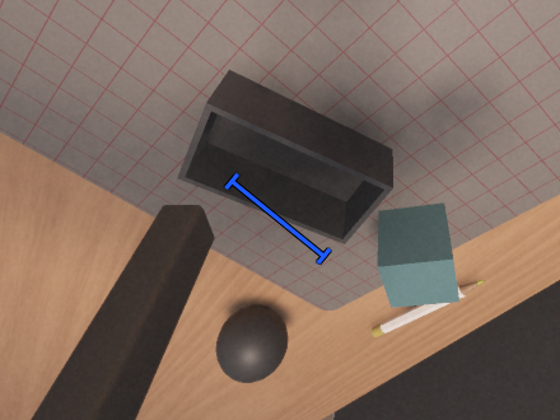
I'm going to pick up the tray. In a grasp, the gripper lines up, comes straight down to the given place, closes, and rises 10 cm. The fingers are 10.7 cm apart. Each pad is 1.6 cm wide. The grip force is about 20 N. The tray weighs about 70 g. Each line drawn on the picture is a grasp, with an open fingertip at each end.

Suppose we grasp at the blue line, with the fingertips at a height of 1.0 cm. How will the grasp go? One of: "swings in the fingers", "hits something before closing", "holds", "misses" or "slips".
misses
